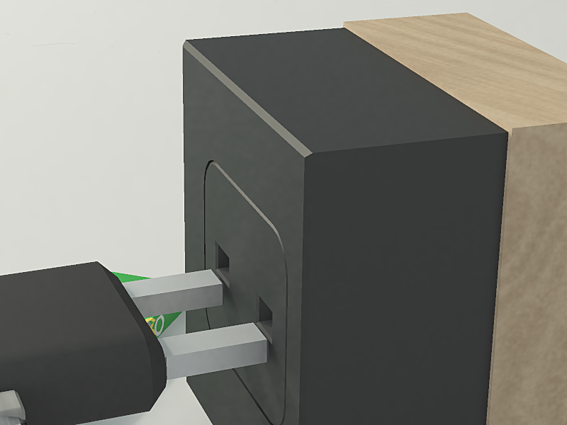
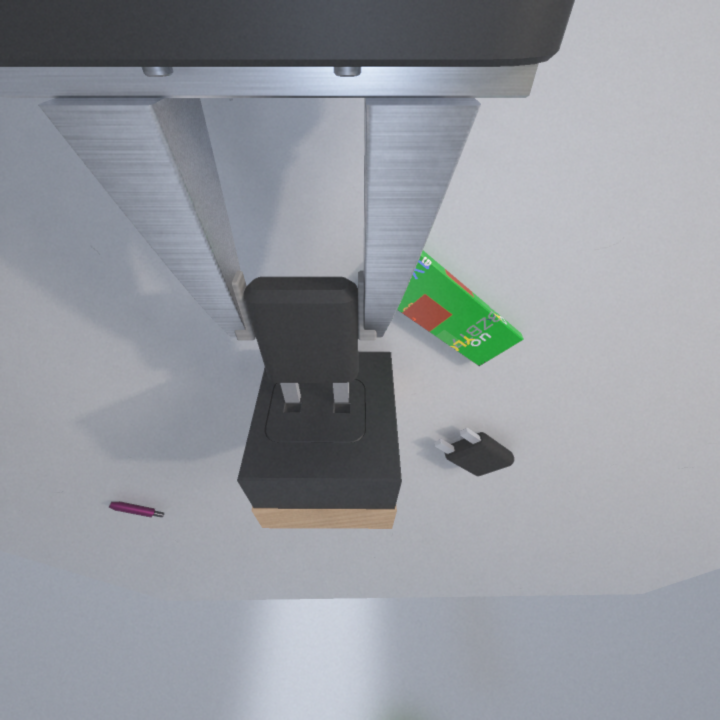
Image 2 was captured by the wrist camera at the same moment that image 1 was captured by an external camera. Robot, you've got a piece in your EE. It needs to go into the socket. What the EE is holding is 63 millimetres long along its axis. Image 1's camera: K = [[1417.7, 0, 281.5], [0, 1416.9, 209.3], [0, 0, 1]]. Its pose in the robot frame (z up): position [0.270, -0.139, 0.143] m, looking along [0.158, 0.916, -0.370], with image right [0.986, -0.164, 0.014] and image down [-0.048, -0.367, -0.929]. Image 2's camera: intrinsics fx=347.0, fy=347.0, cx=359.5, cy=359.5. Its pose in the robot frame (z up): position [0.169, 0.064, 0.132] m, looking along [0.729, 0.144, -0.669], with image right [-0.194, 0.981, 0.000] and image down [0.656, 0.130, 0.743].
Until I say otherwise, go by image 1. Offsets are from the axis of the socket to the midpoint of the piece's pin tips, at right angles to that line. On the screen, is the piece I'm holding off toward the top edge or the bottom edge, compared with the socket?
bottom

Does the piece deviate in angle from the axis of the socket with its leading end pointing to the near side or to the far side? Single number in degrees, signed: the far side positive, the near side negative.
0

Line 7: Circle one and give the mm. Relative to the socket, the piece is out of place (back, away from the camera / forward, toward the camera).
Back, away from the camera, 2 mm

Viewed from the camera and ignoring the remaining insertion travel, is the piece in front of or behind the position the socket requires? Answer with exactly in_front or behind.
behind

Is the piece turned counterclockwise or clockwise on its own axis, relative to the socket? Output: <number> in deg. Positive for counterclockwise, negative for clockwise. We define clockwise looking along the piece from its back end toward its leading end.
0

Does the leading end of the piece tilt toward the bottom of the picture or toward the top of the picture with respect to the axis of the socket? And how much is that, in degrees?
1 degree up

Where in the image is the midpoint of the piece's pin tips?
[240, 312]

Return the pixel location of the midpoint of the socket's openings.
[242, 289]

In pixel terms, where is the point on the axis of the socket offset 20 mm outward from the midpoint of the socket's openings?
[123, 306]

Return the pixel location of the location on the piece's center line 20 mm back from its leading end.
[122, 332]

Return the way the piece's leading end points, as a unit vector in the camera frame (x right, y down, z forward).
[0.94, -0.13, 0.33]

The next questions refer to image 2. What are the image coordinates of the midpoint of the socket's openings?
[317, 407]

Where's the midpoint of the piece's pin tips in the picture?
[317, 399]

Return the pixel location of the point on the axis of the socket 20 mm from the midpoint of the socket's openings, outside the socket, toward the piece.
[313, 379]

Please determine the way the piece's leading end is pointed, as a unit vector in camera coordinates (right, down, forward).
[0.00, 0.68, 0.73]

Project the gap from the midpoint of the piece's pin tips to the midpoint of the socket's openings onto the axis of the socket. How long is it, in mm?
0 mm

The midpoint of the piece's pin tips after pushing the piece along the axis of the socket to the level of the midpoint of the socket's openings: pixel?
[317, 400]

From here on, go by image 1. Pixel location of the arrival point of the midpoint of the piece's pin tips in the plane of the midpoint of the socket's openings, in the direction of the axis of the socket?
[242, 312]

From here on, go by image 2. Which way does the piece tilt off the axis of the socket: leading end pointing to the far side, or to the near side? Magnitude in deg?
1 degree to the near side
